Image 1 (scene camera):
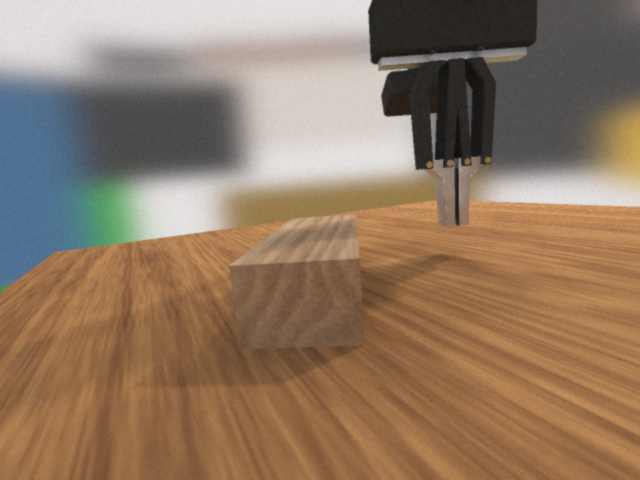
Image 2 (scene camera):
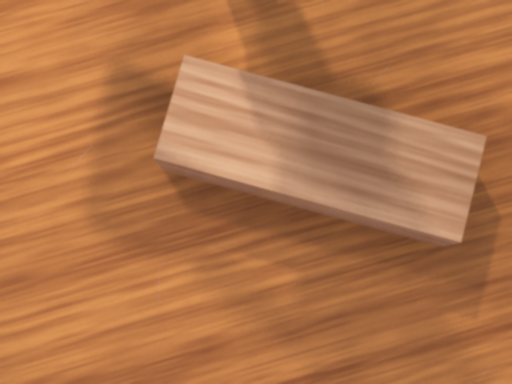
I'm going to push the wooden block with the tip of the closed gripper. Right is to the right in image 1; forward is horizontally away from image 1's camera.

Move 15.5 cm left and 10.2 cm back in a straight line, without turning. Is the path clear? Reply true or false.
false
